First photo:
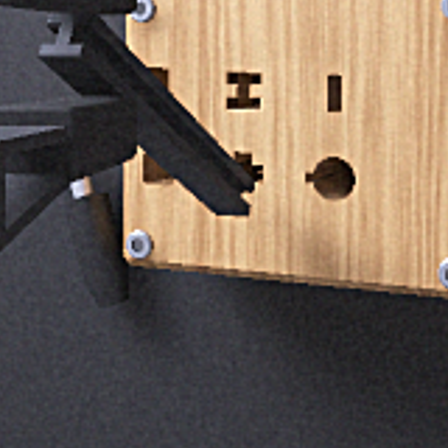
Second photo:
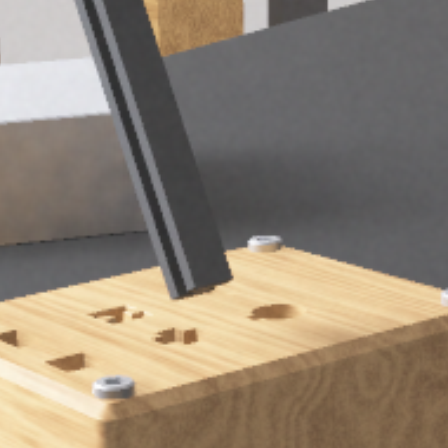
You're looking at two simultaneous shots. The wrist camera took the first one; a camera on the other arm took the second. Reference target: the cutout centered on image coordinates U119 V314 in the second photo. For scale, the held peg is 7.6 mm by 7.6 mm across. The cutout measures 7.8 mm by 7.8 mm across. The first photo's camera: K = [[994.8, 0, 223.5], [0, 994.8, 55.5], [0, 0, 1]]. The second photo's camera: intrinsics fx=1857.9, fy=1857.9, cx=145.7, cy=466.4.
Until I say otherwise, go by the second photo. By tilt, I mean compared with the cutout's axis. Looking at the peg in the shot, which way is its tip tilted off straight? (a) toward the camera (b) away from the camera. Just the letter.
a
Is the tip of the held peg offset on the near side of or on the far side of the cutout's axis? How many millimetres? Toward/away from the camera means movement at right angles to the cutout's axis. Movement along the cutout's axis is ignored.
near side, 17 mm
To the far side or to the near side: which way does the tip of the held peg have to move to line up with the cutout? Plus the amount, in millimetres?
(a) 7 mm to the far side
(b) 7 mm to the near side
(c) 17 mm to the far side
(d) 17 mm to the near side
c
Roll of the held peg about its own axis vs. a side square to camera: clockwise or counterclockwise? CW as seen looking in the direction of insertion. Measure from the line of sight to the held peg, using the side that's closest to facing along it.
counterclockwise
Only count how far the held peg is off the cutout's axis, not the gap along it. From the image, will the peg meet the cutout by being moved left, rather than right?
Yes
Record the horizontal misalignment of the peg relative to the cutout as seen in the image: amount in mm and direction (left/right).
14 mm right
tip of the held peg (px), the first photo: x=235, y=199
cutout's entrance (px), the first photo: x=243, y=91
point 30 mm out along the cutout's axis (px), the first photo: x=185, y=96
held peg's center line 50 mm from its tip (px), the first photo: x=133, y=99
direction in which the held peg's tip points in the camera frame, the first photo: [0.35, 0.45, 0.82]
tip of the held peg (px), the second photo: x=202, y=291
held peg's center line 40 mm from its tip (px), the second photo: x=125, y=53
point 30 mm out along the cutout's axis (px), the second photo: x=109, y=137
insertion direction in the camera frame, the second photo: [0.05, 0.93, 0.35]
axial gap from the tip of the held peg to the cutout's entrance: 8 mm
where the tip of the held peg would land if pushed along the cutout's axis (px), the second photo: x=204, y=339
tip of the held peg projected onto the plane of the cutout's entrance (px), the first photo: x=249, y=194
